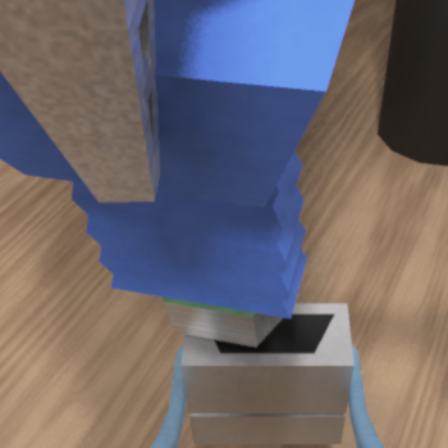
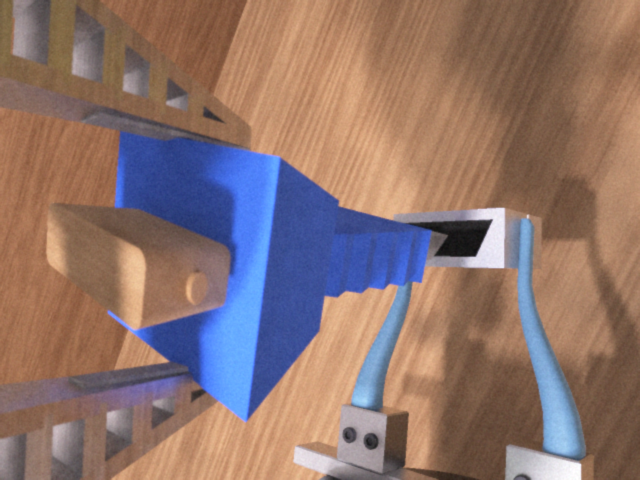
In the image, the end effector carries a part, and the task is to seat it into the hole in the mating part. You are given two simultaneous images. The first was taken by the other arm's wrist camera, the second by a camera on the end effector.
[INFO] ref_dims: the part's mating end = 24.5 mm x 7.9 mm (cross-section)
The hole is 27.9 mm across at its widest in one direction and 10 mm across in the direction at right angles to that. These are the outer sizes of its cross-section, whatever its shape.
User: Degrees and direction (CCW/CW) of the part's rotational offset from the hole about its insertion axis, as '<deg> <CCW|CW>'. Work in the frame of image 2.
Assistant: 14 CW
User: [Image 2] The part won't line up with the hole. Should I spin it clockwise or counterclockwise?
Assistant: Spin it 14° counterclockwise.
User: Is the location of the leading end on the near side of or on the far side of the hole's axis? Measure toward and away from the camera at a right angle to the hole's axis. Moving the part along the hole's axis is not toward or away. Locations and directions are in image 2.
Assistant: Far side
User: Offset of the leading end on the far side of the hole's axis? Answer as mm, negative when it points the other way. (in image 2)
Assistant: 9
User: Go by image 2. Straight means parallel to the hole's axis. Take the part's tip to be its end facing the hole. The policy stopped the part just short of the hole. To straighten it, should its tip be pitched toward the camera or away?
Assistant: Its tip should be pitched away from the camera.
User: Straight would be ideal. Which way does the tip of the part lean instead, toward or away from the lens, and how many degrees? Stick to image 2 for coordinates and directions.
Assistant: Toward the lens, 4°
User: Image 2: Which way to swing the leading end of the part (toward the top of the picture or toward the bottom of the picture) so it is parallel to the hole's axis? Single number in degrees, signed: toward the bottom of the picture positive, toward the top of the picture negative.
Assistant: 5
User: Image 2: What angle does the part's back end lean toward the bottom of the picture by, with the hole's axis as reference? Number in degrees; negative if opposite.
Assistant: 5
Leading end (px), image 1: (221, 324)
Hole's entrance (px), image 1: (267, 333)
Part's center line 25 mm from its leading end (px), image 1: (202, 243)
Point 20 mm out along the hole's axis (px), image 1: (267, 265)
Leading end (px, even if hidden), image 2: (410, 238)
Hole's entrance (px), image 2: (444, 238)
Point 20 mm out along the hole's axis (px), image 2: (408, 234)
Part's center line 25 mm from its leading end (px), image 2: (353, 242)
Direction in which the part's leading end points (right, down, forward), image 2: [0.70, -0.04, 0.71]
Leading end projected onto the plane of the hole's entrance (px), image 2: (415, 239)
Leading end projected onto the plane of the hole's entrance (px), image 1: (222, 333)
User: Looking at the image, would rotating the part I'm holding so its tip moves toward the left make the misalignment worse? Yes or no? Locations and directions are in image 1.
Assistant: No
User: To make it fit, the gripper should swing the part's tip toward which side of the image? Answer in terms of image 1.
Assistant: Left
